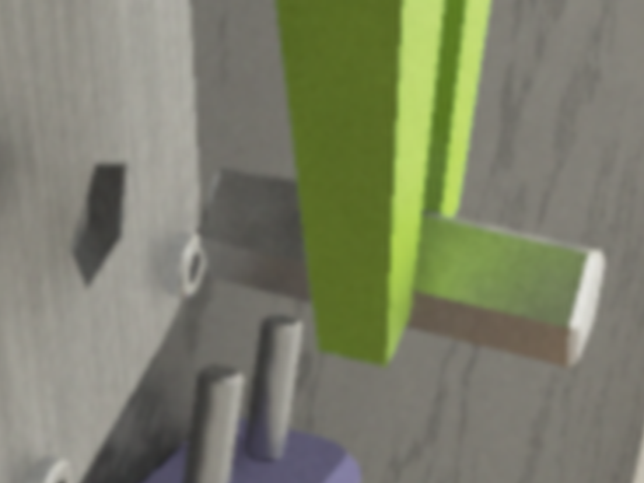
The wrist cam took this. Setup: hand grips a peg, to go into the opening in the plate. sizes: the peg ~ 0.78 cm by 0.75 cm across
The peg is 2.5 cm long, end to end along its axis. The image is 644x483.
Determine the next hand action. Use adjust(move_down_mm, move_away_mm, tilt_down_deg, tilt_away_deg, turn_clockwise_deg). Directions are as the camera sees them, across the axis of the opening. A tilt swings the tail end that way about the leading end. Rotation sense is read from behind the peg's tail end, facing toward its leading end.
adjust(2.1, 0.9, -1, 1, -1)
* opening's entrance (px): (101, 221)
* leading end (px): (216, 215)
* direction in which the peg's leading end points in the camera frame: [-0.94, -0.22, 0.28]
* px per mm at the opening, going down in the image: 14.8
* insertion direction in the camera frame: [-0.94, -0.20, 0.26]
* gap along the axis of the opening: 8 mm
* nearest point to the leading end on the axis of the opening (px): (214, 246)
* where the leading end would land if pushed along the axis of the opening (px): (103, 190)
